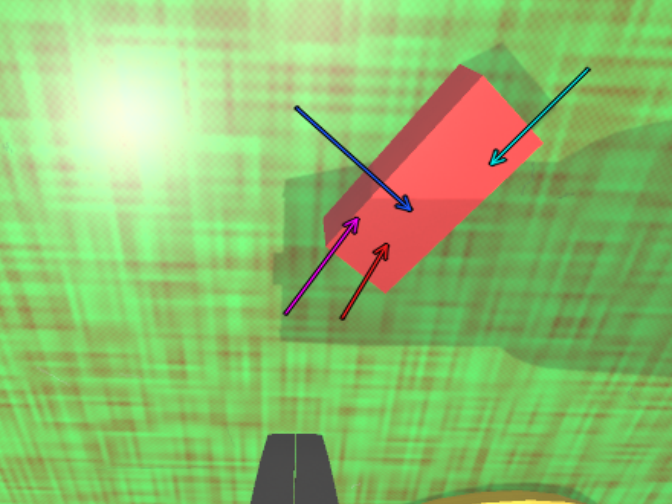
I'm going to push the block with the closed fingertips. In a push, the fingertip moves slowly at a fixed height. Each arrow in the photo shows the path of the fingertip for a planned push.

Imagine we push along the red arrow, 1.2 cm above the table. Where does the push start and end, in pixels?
From [342, 318] to [386, 245]

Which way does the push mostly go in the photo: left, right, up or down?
up

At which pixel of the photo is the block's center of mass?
[420, 184]

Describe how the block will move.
It slides along with almost no turn.
